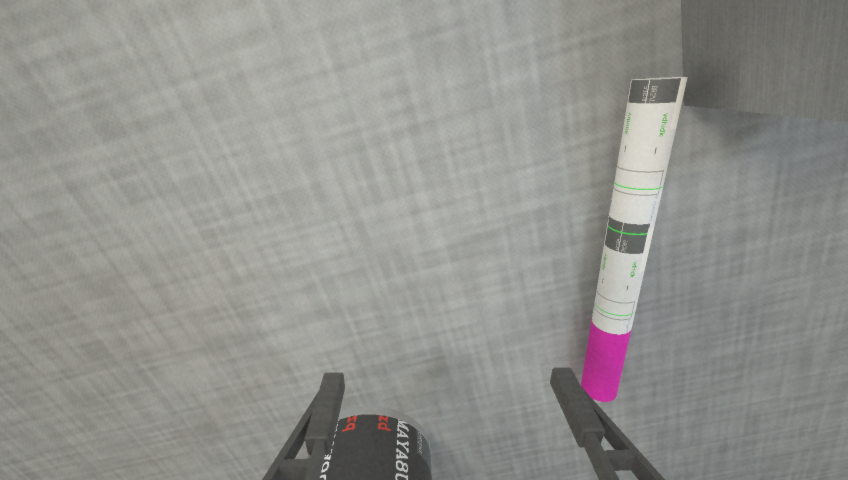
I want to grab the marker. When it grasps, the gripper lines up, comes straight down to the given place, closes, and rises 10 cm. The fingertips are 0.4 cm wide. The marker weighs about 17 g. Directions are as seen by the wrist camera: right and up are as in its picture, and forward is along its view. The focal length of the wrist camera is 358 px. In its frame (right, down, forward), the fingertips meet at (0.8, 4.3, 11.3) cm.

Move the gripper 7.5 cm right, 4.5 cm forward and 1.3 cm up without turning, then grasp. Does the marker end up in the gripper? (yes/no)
yes

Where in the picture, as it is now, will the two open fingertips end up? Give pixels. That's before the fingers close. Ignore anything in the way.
(537, 311) and (682, 308)

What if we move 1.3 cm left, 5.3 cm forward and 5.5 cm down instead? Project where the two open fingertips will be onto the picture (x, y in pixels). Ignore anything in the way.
(341, 453) and (481, 449)

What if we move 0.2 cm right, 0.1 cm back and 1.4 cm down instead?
(349, 426) and (556, 421)
